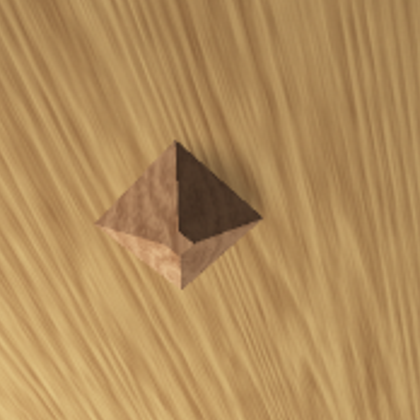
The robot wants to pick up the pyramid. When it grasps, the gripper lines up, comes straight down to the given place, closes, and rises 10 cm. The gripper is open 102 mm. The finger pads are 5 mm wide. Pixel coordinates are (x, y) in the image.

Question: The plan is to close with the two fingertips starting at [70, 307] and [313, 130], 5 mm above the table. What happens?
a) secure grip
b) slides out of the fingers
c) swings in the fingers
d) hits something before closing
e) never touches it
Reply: b
